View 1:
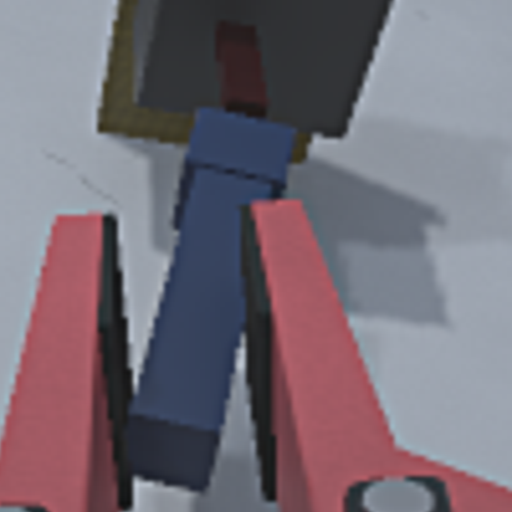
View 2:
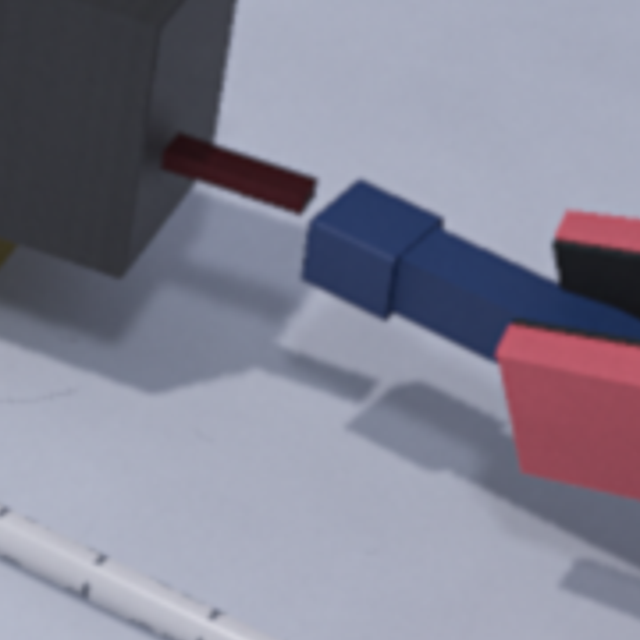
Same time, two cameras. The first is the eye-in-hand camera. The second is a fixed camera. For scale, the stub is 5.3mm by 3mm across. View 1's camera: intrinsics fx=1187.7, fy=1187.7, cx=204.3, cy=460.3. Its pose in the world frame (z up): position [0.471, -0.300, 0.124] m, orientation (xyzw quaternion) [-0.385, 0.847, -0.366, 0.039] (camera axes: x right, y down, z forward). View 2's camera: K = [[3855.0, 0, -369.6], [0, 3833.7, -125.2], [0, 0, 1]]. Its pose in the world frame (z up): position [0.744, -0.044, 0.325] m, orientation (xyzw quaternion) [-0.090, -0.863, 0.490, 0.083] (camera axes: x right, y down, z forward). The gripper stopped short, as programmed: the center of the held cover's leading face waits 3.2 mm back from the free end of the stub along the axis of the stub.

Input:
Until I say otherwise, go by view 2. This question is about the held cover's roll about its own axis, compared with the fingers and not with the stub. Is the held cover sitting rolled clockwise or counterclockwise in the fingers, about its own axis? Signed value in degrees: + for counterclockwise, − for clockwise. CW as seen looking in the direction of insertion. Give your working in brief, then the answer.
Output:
Across its leading end, its midline runs from (325, 259) to (333, 197)
Square in the fingers, that would run from (329, 255) to (329, 201)
So it's rolled about 12° clockwise
Answer: -12
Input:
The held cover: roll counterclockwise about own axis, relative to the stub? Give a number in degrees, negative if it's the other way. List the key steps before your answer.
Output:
Across its leading end, its midline runs from (325, 259) to (333, 197)
Matched to the stub, that would run from (323, 260) to (335, 196)
So it's rolled about 3° counterclockwise
Answer: +3
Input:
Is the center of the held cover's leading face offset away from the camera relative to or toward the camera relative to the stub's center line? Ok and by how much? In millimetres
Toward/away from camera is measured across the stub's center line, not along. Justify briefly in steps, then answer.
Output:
View 2: leading end at (329, 228), stub at (310, 197)
View 1: leading end at (240, 150), stub at (246, 112)
Let g be the gap along the axis, d the offset away from view 2's camera, and s the offset downward in view 2
s ≈ 3.0 mm
In view 2 it looks 3.5 mm out along the axis: 0.98 g + 0.21 d = 3.5
In view 1 it looks 4.6 mm out along the axis: 0.55 g + 0.7 d + 0.47 s = 4.6
Solving: g = 3.1 mm, d = 2.1 mm
Answer: 2.1 mm away
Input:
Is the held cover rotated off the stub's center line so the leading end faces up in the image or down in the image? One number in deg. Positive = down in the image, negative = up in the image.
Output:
-7
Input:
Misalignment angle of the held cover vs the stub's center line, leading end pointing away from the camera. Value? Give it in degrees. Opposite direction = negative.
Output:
+10
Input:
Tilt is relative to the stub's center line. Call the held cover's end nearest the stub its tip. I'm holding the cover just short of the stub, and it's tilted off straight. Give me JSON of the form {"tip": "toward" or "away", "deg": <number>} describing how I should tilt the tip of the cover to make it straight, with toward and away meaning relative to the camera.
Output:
{"tip": "toward", "deg": 10}
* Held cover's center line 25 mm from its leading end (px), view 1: (213, 267)
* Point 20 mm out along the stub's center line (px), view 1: (259, 208)
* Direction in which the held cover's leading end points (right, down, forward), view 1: [0.15, -0.71, 0.69]
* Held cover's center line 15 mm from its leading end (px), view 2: (430, 277)
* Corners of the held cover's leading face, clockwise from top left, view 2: (307, 219), (360, 175), (351, 237), (298, 282)
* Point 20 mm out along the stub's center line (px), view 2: (459, 247)
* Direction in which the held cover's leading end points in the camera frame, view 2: [-0.75, -0.36, 0.55]
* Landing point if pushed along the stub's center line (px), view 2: (306, 220)
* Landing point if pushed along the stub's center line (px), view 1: (238, 136)
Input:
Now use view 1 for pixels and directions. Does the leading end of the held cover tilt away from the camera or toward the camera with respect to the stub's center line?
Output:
Away
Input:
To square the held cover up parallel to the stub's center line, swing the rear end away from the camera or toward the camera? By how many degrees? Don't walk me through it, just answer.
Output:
5 deg away
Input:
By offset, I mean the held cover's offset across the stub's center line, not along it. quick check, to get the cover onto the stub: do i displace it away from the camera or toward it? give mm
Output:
toward the camera, 3.4 mm
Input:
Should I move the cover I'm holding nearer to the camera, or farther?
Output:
I should move it nearer.
